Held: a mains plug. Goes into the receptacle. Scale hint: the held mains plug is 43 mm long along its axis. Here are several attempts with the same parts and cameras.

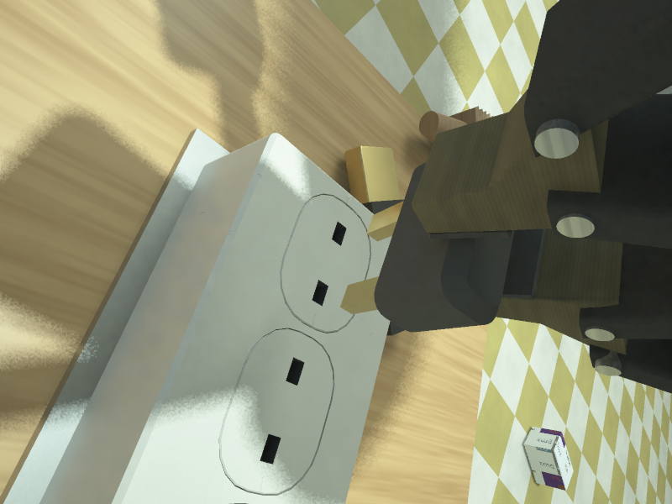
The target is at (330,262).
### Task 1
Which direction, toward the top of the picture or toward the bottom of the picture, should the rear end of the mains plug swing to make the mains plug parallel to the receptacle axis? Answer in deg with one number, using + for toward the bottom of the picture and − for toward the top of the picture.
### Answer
8
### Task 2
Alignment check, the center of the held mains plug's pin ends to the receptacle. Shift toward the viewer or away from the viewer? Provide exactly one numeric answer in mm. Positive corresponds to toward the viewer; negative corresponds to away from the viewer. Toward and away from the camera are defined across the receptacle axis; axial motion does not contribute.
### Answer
-15
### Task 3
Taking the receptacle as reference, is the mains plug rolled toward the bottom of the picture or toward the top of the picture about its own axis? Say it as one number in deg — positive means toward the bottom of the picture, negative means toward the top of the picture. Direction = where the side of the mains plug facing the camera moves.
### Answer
-4
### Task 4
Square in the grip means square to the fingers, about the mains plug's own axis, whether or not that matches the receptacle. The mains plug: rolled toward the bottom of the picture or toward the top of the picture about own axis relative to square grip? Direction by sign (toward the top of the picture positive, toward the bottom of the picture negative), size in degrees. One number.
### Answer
-4
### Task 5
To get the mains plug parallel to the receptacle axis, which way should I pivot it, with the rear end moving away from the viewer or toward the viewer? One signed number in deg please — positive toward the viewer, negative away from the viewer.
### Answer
-11
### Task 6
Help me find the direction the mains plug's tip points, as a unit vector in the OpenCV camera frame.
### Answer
[-0.54, 0.22, 0.82]
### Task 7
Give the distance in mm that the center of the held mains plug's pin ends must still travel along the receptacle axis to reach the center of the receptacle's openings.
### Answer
27 mm

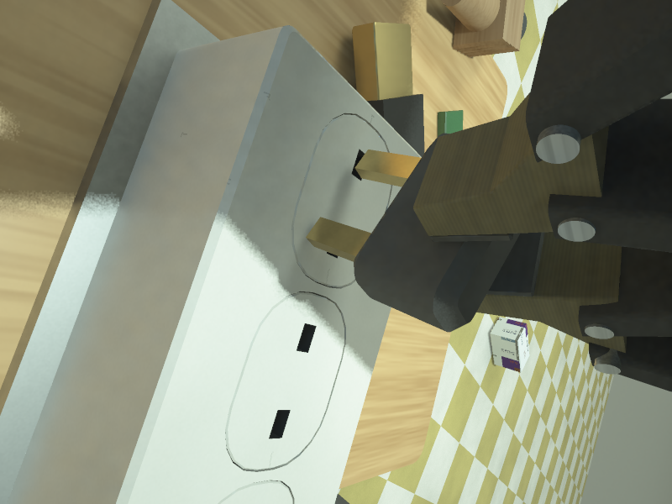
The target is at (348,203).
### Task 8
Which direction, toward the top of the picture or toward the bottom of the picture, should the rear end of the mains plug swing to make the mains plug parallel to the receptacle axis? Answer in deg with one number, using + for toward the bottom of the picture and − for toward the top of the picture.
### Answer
-6
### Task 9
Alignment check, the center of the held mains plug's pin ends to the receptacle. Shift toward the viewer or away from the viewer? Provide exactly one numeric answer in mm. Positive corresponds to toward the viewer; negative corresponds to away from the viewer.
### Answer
-6
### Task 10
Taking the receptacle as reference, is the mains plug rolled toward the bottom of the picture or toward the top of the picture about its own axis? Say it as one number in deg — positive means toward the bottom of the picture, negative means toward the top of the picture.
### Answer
-17
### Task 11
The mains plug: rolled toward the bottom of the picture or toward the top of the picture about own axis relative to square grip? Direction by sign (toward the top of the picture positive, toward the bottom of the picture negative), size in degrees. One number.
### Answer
-3
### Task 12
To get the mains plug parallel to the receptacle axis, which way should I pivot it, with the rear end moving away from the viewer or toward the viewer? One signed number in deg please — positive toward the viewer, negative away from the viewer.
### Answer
-4
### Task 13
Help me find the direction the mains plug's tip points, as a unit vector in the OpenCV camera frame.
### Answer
[-0.70, -0.27, 0.66]
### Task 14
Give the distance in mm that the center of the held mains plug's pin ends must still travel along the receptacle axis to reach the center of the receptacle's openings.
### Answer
2 mm

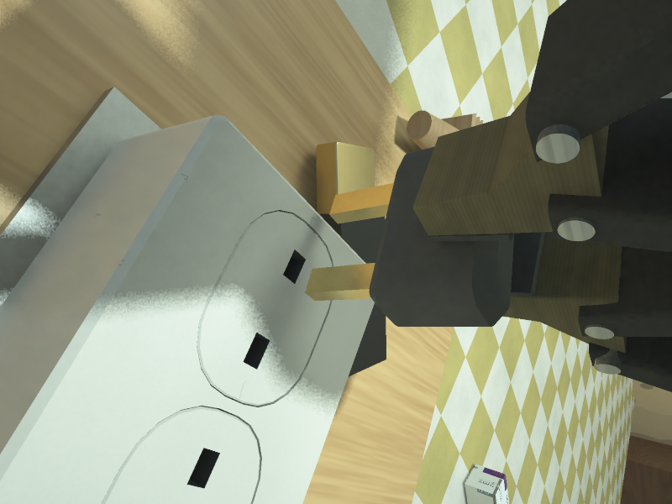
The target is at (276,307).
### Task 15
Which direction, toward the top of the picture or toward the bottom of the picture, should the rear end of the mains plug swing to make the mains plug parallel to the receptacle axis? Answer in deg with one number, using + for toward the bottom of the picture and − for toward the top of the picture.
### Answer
8
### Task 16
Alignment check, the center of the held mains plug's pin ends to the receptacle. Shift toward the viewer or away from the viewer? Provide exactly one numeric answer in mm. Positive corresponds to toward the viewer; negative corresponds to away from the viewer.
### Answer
8
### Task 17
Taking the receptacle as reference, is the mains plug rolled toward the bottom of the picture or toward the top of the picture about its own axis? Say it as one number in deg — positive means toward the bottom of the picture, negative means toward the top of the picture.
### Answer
-1
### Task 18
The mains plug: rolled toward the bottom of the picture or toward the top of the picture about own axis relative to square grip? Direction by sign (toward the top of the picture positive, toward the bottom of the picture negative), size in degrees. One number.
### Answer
-4
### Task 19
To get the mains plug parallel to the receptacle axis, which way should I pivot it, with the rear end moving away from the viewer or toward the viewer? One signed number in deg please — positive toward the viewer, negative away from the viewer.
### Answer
4
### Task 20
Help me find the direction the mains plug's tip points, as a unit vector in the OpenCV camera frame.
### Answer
[-0.82, 0.10, 0.57]
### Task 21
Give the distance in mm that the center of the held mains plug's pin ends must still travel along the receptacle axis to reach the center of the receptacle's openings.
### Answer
6 mm

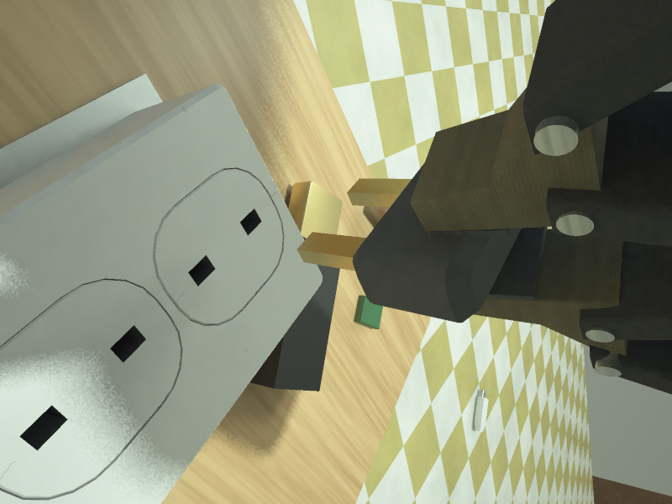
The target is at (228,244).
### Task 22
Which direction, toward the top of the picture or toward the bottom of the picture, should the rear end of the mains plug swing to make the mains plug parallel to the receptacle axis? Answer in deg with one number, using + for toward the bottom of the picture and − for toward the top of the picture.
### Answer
-6
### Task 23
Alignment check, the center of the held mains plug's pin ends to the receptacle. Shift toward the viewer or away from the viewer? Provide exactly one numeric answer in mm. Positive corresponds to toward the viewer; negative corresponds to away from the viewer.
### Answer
7
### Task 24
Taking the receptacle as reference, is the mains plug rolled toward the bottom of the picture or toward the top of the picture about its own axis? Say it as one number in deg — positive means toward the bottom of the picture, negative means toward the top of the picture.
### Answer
3
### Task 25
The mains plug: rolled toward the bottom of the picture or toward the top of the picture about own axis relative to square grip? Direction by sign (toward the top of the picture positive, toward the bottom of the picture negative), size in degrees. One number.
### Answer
12
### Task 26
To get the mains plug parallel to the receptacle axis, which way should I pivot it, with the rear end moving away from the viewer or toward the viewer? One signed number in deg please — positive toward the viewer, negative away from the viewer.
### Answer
-3
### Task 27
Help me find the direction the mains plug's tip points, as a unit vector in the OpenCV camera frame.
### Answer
[-0.77, -0.11, 0.63]
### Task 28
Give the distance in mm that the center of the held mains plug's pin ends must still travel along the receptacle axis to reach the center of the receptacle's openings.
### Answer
31 mm

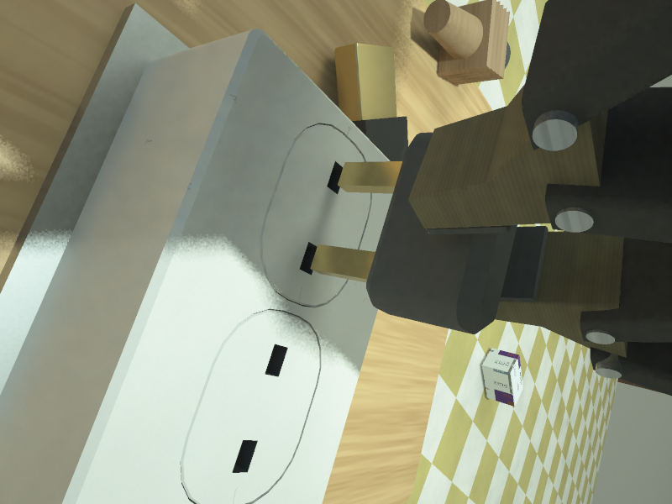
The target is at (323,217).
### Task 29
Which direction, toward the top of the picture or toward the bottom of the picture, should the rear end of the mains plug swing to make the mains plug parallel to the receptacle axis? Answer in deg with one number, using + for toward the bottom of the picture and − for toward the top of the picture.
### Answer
0
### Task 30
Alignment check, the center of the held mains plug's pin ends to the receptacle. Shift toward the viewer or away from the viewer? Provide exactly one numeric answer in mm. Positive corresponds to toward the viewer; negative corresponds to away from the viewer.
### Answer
0
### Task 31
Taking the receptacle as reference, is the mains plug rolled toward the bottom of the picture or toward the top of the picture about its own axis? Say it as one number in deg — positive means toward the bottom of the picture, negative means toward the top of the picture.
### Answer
0
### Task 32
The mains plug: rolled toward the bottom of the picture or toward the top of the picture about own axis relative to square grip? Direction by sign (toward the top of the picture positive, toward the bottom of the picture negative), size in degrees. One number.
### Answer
-17
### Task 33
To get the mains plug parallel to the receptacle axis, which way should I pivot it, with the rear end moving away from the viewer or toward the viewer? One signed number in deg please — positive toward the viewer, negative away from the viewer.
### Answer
0
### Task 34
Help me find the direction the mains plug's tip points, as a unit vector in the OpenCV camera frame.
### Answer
[-0.77, -0.11, 0.63]
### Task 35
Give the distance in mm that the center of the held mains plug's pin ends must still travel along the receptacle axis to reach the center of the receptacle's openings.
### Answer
2 mm

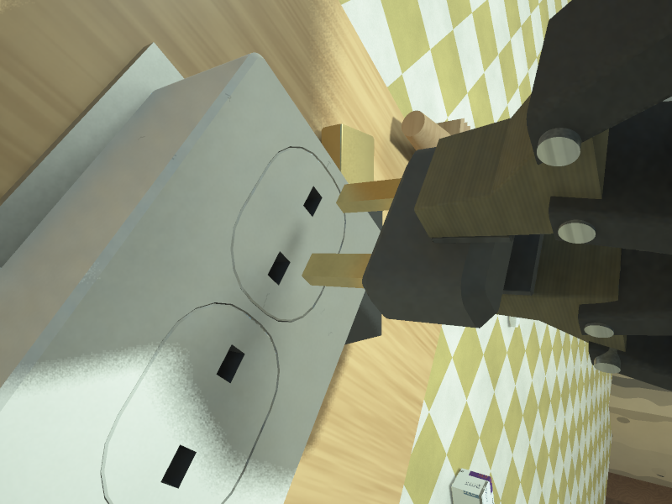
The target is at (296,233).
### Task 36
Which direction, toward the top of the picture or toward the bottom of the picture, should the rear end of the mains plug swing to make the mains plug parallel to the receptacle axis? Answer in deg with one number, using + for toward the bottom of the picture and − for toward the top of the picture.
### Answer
0
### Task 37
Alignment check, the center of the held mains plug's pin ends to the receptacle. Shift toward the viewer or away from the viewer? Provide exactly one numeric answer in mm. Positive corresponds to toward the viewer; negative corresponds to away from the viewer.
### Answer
0
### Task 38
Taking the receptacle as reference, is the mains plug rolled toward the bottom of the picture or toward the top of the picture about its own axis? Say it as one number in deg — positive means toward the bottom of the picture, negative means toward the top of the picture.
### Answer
0
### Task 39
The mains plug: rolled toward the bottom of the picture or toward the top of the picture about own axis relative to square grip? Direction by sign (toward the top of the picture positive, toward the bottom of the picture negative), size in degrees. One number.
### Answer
0
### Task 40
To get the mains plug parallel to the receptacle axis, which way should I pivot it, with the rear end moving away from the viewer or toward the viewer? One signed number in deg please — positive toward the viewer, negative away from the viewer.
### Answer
0
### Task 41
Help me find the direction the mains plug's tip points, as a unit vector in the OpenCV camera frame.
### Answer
[-0.80, 0.00, 0.60]
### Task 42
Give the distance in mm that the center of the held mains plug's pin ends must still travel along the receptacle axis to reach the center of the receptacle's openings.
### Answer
10 mm

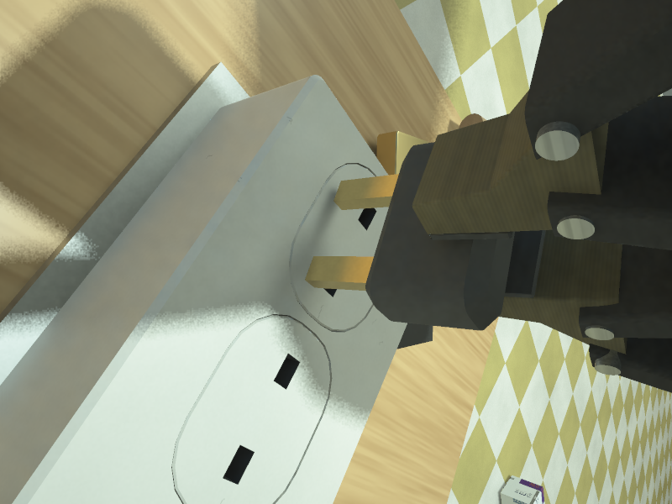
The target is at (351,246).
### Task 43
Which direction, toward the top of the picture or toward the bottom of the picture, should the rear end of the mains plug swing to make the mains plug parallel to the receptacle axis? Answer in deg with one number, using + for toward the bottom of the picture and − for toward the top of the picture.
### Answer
2
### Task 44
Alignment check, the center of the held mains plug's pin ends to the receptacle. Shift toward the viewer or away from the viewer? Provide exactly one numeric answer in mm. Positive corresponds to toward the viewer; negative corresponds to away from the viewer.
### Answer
-12
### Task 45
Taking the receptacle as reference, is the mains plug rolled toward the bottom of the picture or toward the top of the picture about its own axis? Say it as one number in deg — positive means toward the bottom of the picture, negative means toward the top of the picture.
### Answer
7
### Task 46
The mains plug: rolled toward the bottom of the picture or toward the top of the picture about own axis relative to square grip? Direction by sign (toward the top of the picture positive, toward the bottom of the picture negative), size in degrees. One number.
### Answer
-7
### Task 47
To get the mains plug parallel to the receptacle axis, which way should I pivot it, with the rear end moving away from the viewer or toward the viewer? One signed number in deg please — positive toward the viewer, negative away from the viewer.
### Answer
7
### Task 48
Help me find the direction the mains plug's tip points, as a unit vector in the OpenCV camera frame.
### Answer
[-0.80, 0.00, 0.60]
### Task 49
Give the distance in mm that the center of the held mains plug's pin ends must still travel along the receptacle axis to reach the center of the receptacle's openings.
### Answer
2 mm

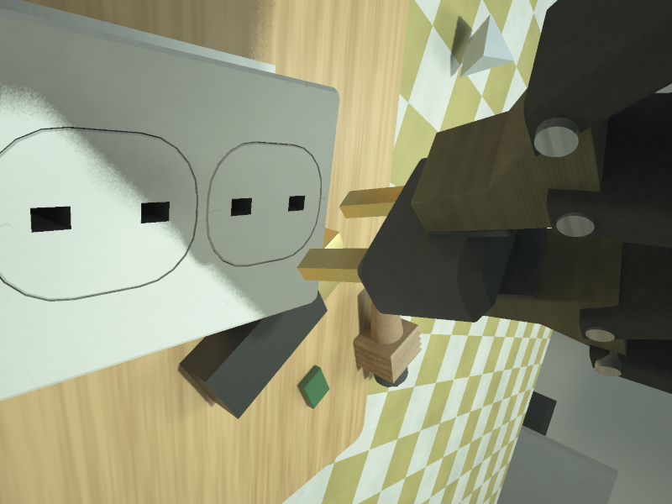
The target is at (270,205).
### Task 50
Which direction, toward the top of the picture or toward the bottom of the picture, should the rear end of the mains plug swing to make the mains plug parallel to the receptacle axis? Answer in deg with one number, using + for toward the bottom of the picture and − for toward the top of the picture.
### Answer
15
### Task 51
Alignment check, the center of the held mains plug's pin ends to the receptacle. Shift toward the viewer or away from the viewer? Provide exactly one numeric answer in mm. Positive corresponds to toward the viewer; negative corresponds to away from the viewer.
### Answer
-8
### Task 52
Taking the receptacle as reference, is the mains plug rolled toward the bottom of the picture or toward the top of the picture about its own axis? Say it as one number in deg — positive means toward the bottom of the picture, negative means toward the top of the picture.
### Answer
36
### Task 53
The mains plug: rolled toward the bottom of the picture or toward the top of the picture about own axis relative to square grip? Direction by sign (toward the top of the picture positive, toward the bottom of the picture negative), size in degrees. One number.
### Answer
10
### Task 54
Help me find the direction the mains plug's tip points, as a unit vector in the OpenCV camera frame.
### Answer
[-0.80, 0.00, 0.60]
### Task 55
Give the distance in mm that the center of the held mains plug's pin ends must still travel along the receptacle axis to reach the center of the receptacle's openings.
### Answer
29 mm
